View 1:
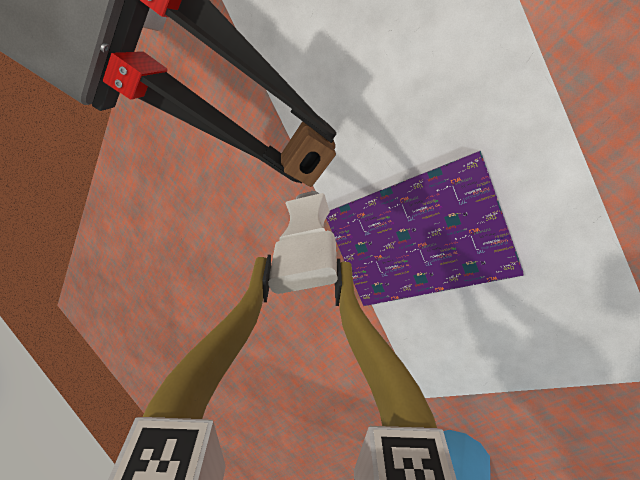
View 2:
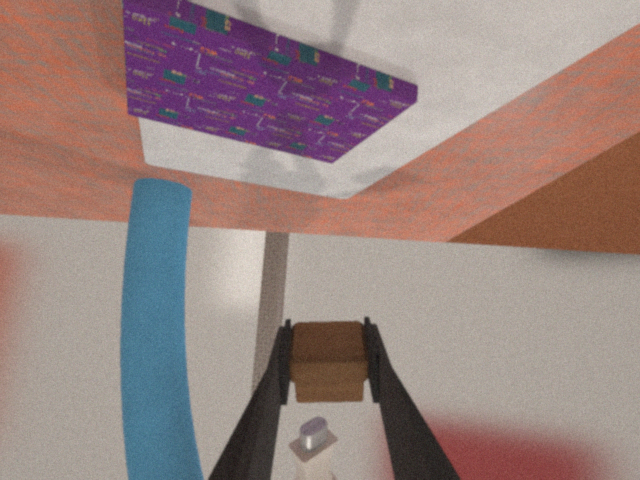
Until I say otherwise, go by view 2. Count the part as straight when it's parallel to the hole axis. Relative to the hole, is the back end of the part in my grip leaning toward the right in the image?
No
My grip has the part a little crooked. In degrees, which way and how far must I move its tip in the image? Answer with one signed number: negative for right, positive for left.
3.0°
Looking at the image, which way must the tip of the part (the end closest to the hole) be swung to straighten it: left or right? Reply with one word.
left
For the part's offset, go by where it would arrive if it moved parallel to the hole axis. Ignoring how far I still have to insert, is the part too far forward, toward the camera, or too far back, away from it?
It's too far back.
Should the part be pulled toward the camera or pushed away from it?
pulled
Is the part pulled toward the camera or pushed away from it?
pushed
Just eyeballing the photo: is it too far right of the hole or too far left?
It's too far left.
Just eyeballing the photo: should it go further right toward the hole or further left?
It should go further right.
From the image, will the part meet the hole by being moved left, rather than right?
No
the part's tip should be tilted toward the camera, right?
yes
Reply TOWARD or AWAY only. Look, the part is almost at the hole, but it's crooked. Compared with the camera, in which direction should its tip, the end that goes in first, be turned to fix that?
TOWARD
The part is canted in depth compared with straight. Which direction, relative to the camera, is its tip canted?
Away from the camera
